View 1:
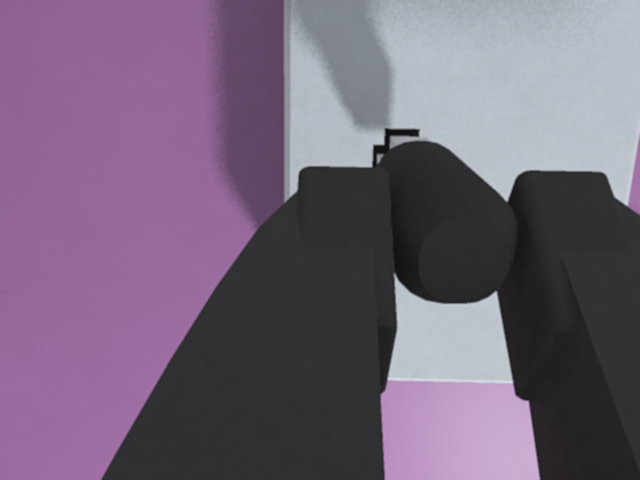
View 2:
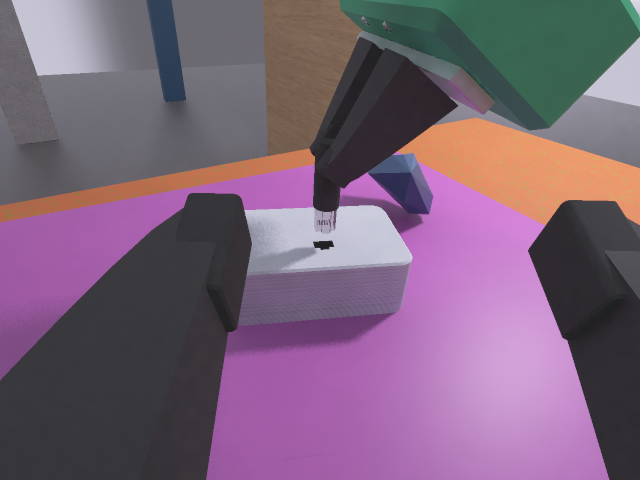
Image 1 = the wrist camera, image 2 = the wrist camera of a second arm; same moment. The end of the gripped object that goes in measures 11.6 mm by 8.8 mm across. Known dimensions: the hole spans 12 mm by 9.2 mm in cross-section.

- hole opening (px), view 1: (400, 158)
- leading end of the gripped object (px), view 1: (406, 168)
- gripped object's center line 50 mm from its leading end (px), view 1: (459, 254)
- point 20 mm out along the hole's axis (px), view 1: (412, 177)
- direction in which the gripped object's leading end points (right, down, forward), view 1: [0.02, -0.30, 0.95]
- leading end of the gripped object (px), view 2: (324, 228)
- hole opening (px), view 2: (323, 244)
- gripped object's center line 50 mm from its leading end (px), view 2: (329, 146)
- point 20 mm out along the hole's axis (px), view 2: (325, 215)
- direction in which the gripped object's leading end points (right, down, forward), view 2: [-0.05, 0.84, 0.55]
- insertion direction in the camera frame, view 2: [-0.04, 0.83, 0.55]
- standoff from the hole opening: 11.1 mm
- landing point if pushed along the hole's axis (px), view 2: (323, 244)
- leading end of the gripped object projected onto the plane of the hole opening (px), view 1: (400, 158)

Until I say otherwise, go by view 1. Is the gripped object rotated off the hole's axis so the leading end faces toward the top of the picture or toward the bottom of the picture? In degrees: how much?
0°

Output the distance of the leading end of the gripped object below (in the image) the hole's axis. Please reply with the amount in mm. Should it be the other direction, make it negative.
-0.1

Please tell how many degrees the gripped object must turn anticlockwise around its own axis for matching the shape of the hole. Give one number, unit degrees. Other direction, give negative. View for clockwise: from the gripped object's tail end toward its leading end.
0
